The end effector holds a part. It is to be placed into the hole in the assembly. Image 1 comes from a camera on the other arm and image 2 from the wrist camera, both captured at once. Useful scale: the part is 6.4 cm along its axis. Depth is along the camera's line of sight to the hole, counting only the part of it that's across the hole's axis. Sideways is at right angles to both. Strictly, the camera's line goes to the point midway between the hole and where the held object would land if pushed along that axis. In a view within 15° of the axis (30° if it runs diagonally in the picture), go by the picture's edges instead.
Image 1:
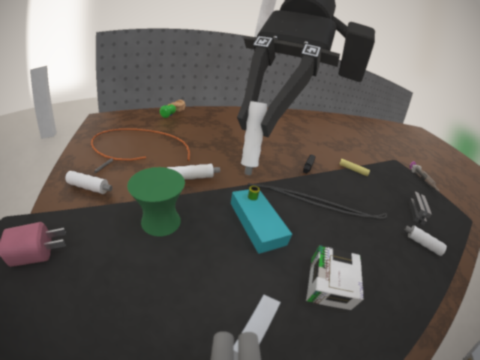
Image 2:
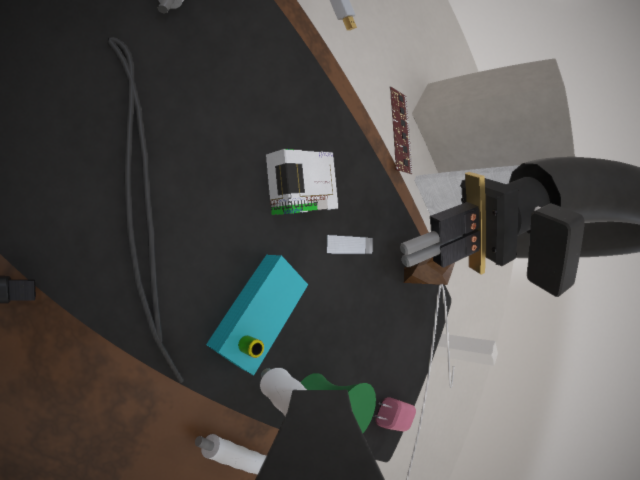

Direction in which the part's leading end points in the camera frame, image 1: [-0.13, 0.94, 0.32]
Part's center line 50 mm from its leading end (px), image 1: (256, 118)
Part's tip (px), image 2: (266, 373)
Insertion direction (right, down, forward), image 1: [-0.12, 0.84, 0.53]
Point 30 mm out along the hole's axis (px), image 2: (296, 365)
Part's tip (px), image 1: (248, 173)
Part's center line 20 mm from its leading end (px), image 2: (286, 393)
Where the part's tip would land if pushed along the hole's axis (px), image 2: (253, 367)
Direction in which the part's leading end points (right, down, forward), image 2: [-0.56, -0.10, 0.82]
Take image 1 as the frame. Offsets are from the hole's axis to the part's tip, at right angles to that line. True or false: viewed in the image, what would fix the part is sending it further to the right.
True
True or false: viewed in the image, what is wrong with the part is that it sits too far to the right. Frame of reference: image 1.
False
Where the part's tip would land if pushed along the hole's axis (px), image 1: (246, 183)
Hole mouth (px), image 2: (256, 349)
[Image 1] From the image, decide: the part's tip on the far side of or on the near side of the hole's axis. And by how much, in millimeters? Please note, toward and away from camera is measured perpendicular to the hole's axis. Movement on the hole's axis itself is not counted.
Far side, 5.3 mm
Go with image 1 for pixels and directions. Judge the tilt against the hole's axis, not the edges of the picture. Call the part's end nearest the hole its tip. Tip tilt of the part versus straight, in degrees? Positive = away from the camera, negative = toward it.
-13°
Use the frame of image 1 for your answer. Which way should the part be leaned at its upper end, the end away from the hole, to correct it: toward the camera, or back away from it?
Toward the camera
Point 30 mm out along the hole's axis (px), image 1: (260, 160)
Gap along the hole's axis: 11.0 mm
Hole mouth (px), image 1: (254, 188)
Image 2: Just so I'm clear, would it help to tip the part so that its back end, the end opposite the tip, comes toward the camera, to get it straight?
No
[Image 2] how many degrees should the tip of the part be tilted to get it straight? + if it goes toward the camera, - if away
+7°
